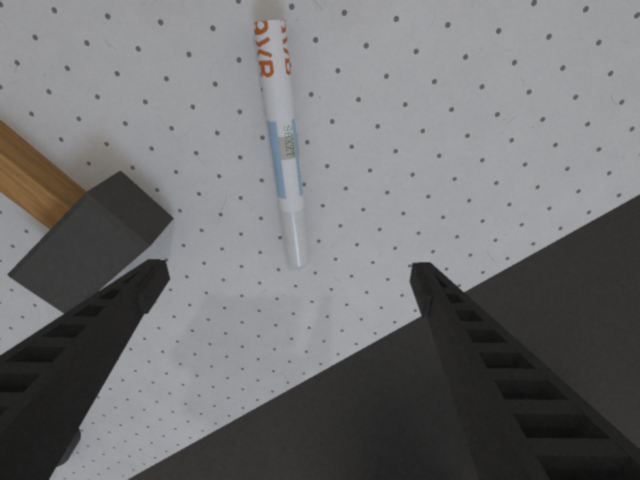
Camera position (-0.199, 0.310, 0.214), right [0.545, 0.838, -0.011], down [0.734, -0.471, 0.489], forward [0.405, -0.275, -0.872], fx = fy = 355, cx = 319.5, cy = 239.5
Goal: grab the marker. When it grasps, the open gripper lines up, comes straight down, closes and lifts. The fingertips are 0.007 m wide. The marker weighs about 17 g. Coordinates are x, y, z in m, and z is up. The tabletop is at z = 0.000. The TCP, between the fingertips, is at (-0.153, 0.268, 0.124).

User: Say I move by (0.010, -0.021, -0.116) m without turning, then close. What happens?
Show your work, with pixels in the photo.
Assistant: Open fingertips: (227, 190) and (347, 191)
Their height above the table: 0.008 m
Way in: clear.
The fingers overlap it by 0.008 m from their tips.
Width at the pads: 0.016 m
Once gripped, the pads press on it about 5° from head-on.
Weight: about 17 g
Center of mass: (286, 160), 0.019 m horizontally from the middle of where it's gripped
The pads can hold that.
Answer: It's held firmly, and lifts cleanly.

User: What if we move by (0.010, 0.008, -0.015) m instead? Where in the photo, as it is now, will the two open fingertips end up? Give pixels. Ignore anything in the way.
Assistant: (221, 255) and (433, 257)

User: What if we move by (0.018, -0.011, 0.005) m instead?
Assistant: (178, 332) and (408, 335)

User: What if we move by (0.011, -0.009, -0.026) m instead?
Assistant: (198, 262) and (389, 264)

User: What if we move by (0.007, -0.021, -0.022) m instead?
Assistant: (165, 272) and (357, 275)

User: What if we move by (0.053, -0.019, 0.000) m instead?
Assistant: (232, 388) and (426, 391)

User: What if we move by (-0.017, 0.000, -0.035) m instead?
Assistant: (173, 185) and (371, 187)

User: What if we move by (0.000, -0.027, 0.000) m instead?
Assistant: (108, 306) and (334, 309)
